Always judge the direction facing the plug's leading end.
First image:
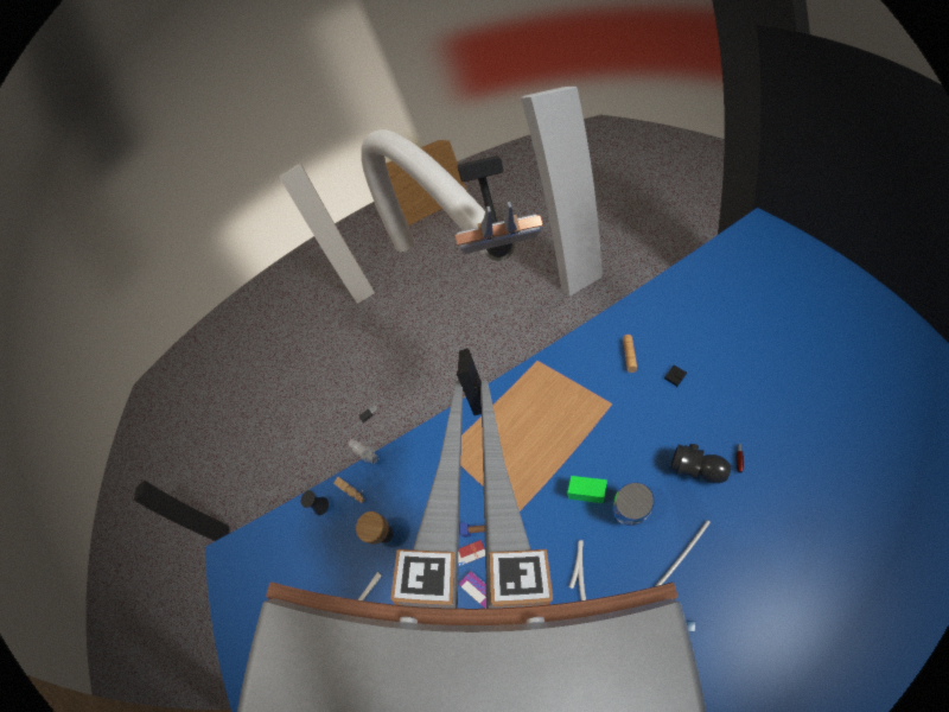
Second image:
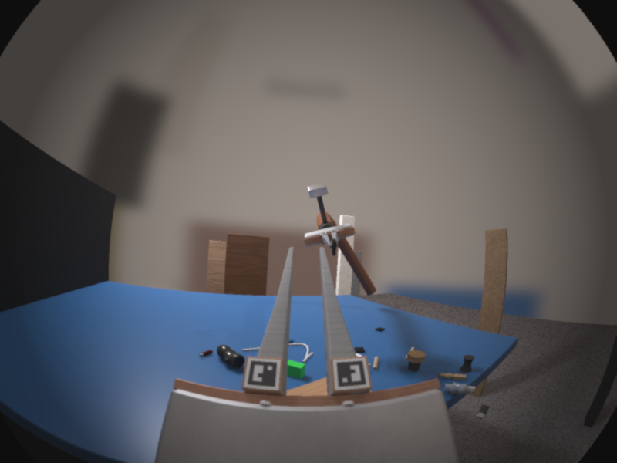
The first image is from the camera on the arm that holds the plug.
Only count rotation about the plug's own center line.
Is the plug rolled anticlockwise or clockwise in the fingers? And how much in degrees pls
Clockwise, 17.5°
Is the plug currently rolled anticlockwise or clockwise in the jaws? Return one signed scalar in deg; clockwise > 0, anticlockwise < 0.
17.5
